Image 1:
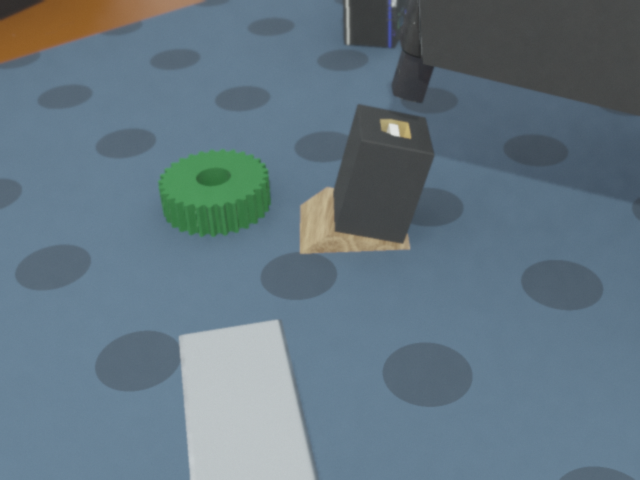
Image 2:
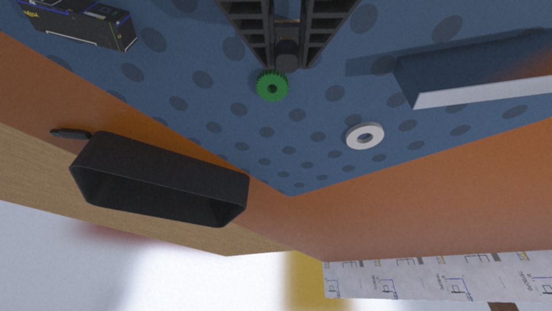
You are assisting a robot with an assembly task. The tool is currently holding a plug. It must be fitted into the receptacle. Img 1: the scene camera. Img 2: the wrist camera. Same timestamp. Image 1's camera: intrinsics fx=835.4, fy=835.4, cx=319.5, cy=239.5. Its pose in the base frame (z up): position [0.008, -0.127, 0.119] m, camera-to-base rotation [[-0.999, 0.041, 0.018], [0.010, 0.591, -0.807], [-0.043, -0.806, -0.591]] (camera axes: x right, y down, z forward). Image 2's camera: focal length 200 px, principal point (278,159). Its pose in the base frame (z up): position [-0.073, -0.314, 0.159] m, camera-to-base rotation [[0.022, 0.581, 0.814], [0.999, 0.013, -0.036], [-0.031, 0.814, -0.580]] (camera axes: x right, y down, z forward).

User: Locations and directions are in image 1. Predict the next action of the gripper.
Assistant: It's lined up and straight, so push it straight in.
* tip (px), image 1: (406,93)
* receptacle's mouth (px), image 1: (395,127)
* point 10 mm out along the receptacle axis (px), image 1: (406,92)
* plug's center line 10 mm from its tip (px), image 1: (417,56)
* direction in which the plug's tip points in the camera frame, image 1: [-0.22, 0.79, 0.58]
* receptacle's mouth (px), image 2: (286,43)
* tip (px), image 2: (286,46)
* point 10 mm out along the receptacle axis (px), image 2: (286,46)
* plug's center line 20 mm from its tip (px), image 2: (286,53)
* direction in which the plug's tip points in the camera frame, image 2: [0.03, -0.63, 0.77]
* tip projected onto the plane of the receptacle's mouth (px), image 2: (286,43)
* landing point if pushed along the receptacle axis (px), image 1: (395,127)
